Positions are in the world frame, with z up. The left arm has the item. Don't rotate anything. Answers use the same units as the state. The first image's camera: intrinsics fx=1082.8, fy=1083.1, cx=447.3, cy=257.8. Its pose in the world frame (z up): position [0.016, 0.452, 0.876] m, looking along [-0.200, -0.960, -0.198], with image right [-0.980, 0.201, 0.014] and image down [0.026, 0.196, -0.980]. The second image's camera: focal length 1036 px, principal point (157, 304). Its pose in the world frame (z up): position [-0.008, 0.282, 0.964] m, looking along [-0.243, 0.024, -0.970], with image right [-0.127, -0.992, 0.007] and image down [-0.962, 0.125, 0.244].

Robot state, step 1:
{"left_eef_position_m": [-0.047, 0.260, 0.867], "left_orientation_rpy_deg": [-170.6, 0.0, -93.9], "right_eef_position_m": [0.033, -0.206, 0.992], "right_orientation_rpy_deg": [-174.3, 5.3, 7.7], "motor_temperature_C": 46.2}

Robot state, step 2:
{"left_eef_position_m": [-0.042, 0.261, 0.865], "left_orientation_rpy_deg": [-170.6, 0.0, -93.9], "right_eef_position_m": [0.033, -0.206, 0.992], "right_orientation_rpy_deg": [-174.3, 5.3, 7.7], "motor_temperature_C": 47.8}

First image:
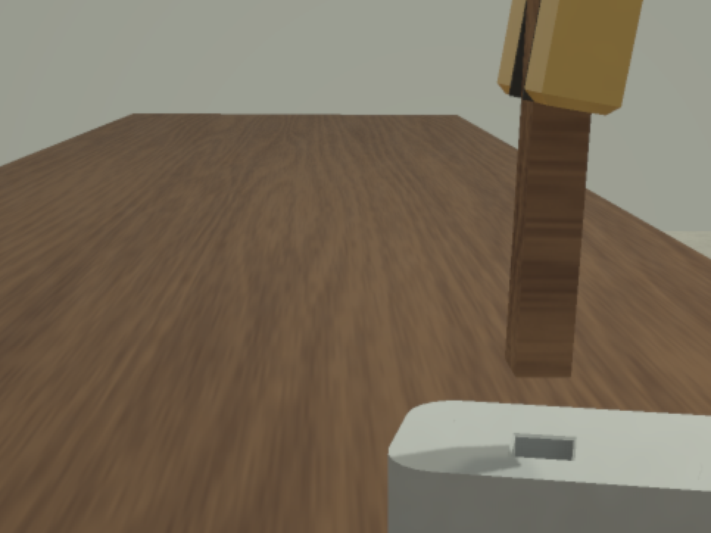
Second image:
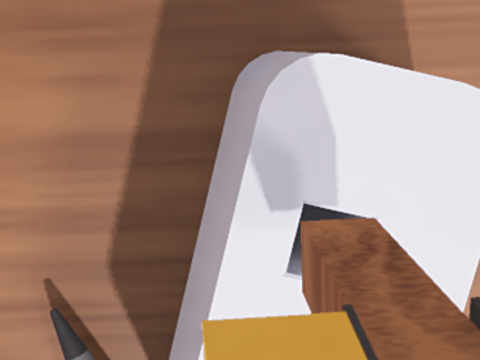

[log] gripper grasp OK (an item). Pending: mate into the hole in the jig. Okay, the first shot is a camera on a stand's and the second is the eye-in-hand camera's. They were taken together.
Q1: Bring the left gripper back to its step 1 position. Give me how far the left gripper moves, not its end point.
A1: [-0.005, -0.001, 0.002]
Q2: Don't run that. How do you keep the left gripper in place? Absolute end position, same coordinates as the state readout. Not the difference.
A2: [-0.042, 0.261, 0.865]
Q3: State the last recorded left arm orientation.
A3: [-170.6, 0.0, -93.9]
